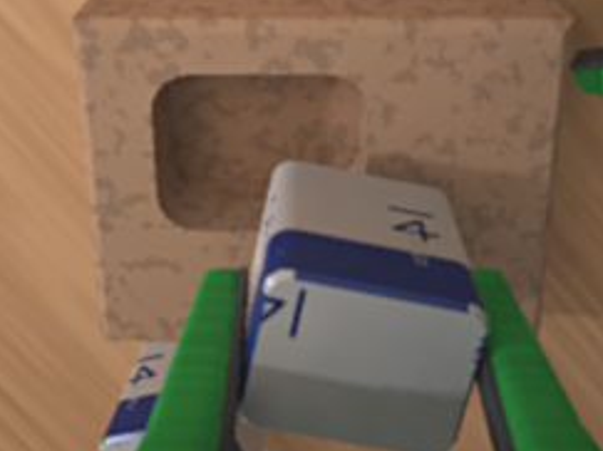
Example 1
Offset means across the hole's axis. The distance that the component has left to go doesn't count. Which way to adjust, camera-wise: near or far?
Near.
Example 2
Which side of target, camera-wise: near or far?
Far.
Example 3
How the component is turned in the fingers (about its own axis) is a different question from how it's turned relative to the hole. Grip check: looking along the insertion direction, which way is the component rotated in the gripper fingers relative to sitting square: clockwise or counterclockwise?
Clockwise
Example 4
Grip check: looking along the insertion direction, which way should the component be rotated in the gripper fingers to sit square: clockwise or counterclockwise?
Counterclockwise
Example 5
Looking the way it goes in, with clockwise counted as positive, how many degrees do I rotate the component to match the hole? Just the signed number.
-12
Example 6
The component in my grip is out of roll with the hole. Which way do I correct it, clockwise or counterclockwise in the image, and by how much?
Counterclockwise, by 12°.
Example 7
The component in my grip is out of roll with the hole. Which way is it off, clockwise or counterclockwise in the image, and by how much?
Clockwise, by 12°.
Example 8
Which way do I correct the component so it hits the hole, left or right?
left
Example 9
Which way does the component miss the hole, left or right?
right
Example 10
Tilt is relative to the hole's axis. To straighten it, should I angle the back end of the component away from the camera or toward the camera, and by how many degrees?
Away from the camera, 5 degrees
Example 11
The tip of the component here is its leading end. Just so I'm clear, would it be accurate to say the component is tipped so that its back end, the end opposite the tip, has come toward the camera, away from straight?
Yes
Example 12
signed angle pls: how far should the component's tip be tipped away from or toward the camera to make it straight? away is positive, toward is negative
-5°
